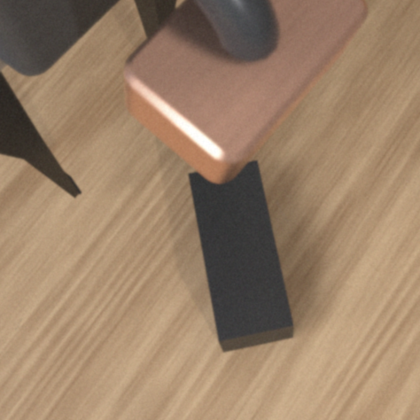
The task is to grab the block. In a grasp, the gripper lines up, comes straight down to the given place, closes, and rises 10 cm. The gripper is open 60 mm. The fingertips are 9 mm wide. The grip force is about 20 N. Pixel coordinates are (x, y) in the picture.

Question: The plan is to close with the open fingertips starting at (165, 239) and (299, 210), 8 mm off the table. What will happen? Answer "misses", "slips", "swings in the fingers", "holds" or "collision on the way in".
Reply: holds
